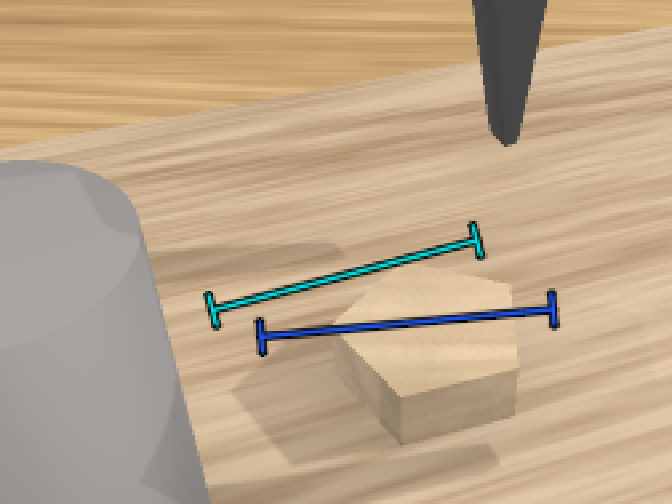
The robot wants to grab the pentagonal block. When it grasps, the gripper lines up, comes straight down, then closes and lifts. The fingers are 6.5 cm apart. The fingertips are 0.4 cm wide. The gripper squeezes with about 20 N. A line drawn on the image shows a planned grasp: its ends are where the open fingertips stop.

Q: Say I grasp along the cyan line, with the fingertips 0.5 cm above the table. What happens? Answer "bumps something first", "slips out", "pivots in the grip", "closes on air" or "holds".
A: closes on air
